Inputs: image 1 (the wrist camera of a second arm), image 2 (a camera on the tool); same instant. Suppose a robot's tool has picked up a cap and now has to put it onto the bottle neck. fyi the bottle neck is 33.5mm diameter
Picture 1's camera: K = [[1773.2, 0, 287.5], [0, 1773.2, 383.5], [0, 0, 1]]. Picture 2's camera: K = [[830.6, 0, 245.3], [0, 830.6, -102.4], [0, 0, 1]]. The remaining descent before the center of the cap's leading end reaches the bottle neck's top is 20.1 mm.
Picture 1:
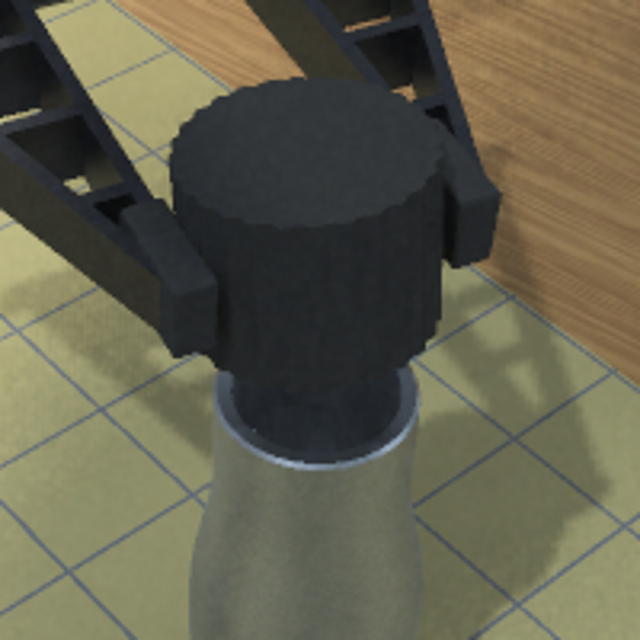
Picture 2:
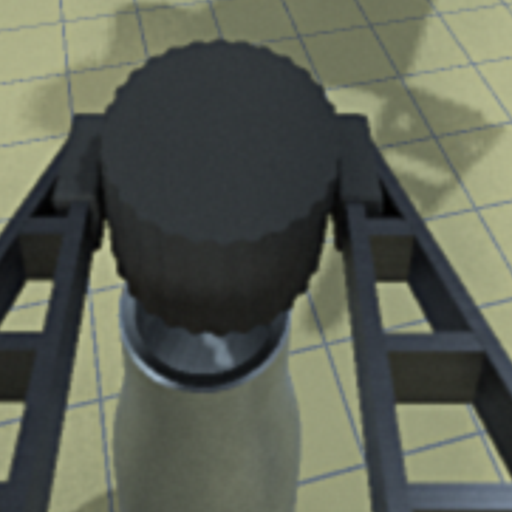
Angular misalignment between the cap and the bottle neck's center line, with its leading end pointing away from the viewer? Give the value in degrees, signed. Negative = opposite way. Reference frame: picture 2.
6.6
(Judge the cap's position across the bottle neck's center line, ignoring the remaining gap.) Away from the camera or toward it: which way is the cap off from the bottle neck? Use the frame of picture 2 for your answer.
away
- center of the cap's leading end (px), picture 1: (313, 309)
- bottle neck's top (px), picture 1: (316, 389)
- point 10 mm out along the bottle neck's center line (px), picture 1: (319, 344)
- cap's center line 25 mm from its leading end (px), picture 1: (306, 170)
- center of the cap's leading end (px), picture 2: (217, 227)
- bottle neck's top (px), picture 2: (205, 301)
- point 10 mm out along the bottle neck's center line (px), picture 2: (205, 269)
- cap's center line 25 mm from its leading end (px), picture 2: (221, 144)
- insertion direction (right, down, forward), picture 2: [-0.02, 0.85, 0.53]
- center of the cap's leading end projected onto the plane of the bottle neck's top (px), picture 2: (217, 293)
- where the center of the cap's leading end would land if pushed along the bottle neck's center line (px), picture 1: (309, 400)
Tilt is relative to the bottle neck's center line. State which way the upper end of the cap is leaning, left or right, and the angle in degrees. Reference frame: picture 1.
Left, 4.6 degrees
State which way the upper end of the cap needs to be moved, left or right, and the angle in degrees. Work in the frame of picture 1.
Right, 4.6 degrees
